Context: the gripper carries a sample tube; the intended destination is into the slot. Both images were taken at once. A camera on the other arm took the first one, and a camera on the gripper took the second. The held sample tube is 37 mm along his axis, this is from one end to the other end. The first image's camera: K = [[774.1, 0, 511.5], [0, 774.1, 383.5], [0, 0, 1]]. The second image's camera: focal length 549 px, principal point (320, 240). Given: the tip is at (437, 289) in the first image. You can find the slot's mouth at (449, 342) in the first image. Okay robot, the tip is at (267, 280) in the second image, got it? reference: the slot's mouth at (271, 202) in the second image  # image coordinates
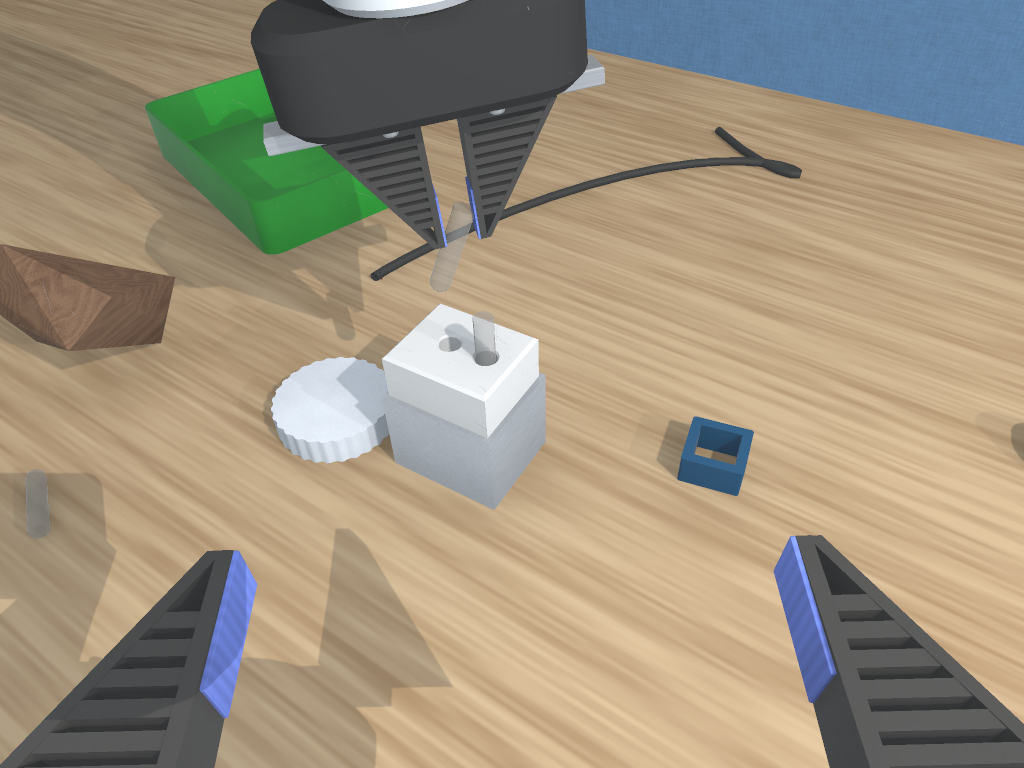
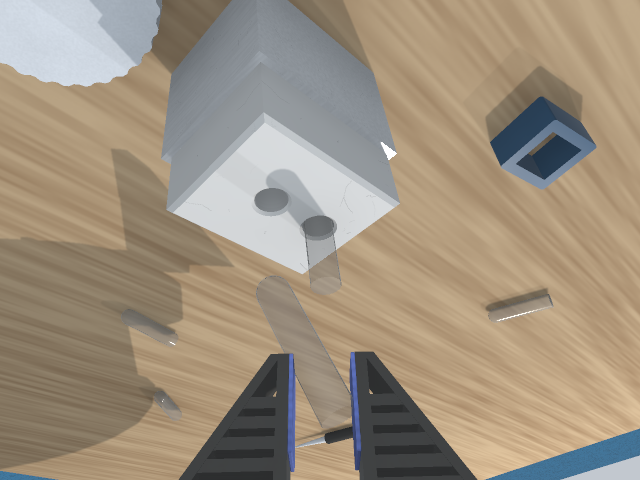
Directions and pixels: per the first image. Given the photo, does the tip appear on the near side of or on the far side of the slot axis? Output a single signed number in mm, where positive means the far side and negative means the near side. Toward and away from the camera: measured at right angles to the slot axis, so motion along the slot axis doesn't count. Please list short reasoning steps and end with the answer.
The first image: tip at (437, 289), slot at (449, 342)
The second image: tip at (267, 280), slot at (271, 202)
Let g be the gap along the axis, d the offset away from the first image's camera, and s the offset to the right in the first image
s ≈ -2.4 mm
In the first image it looks 21.4 mm out along the axis: 0.76 g + 0.65 d = 21.4
In the second image it looks 18.6 mm out along the axis: 0.72 g - 0.69 d + 0.04 s = 18.6
Solving: g = 27.1 mm, d = 1.2 mm
So: +1.2
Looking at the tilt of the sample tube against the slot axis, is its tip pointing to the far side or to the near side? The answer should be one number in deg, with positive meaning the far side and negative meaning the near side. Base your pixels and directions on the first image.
-1
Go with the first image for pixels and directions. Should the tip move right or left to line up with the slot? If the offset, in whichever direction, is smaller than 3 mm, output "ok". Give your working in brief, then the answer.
Tip at (437, 289), slot at (449, 342)
Gap along the axis ≈ 27.2 mm
Pushed straight in, it lands at (444, 341)
Its miss has a component of 5.6 px left
Scale that way ≈ 2.39 px/mm
Offset = 5.6 / 2.39 = 2.3 mm
So: ok
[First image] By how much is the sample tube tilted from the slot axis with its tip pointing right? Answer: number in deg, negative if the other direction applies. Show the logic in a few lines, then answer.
Tip at (437, 289)
30 mm back along its center line: (459, 225)
If it were straight, that would be at (430, 224)
The difference has a component of 28.7 px right
At about 2.71 px/mm, that's 28.7 / 2.71 = 10.6 mm
Its tail end leans asin(10.6 / 30) = 21° that way, so its tip points left
So: -21
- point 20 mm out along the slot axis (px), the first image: (445, 305)
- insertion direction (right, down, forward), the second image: [-0.10, -0.76, 0.64]
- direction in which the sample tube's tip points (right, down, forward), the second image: [-0.45, -0.69, 0.56]
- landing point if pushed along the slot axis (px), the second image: (262, 199)
